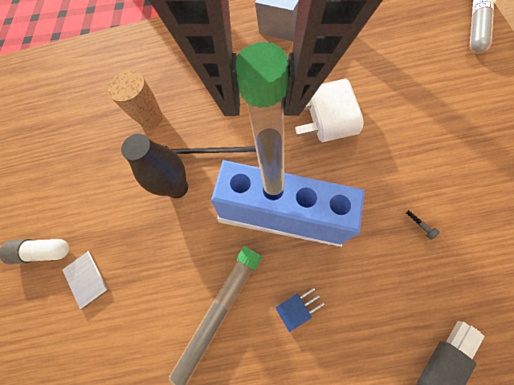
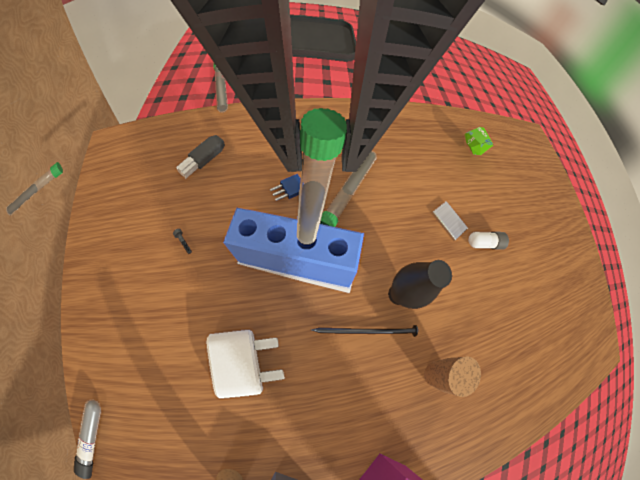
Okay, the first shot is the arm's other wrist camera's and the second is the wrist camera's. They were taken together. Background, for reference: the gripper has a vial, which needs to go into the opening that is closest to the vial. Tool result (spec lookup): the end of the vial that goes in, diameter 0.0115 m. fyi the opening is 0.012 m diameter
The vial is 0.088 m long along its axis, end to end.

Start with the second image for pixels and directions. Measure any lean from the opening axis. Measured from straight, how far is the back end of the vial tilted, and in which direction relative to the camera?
1.7°, toward the camera

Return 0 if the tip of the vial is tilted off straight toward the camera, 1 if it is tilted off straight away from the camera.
1

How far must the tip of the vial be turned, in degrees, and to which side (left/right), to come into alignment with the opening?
5.2 degrees, right
